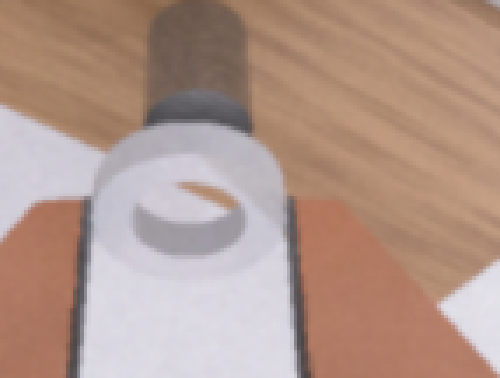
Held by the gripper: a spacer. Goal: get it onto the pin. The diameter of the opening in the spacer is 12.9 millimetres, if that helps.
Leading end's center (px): (189, 186)
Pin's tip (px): (197, 129)
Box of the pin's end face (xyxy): [143, 89, 252, 166]
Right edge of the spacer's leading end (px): (283, 186)
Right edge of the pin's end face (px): (252, 129)
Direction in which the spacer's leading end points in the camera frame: [0.00, -0.63, 0.78]
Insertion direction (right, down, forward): [0.00, -0.63, 0.78]
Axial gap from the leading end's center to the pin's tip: 1.4 mm
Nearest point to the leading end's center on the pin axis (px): (198, 138)
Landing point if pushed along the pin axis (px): (189, 177)
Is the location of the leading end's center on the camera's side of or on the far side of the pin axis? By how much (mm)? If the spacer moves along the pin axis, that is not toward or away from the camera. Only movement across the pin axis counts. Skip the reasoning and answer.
7.8 mm to the far side
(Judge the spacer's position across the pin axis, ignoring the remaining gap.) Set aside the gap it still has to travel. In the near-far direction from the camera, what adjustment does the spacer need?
Move it nearer the camera.
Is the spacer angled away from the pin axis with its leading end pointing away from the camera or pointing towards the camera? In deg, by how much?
0°
